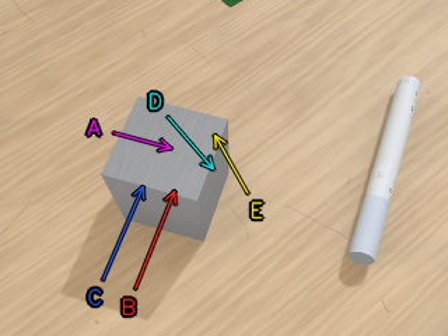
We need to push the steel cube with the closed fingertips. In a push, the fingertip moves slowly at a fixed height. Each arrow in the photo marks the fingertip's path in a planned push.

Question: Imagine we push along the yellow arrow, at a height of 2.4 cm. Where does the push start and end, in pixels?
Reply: From (247, 193) to (215, 135)

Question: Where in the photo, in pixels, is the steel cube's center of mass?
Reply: (172, 172)

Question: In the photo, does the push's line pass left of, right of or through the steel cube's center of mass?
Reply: Right of it

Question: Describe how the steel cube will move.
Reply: It slides, and turns counterclockwise by about 30° (seen from above).
